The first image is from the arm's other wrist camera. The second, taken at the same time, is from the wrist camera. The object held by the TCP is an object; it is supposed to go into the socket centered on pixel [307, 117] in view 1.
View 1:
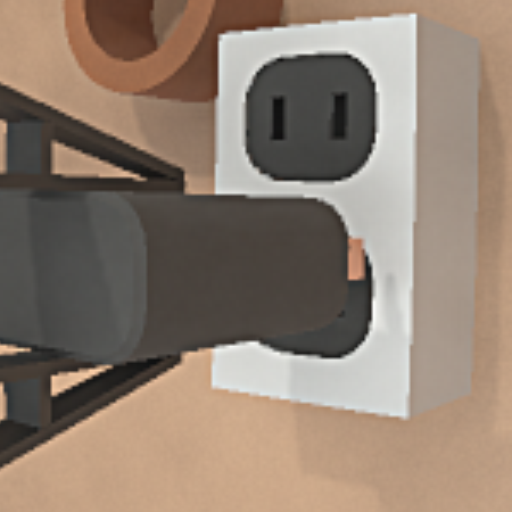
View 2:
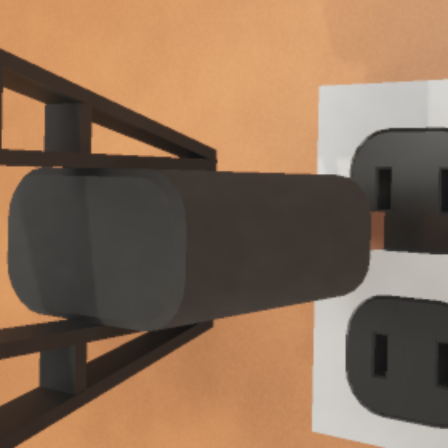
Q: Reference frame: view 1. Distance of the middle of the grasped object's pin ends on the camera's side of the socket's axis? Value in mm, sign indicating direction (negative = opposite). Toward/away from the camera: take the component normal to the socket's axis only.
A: 9.7
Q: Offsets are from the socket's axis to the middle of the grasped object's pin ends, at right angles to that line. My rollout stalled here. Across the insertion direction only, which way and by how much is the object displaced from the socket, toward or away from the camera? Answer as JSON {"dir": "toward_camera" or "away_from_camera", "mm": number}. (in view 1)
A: {"dir": "toward_camera", "mm": 9.7}
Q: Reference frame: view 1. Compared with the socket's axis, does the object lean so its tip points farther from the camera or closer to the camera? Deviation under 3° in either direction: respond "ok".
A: ok
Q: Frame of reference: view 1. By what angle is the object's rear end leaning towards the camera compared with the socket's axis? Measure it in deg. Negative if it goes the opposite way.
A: 0
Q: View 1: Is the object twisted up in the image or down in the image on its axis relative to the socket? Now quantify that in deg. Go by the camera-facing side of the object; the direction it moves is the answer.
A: 0°
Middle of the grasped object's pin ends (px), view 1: (326, 256)
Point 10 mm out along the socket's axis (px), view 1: (273, 112)
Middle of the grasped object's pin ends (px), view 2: (350, 228)
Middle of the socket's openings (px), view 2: (410, 360)
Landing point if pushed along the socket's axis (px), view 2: (370, 226)
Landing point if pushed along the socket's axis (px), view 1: (349, 254)
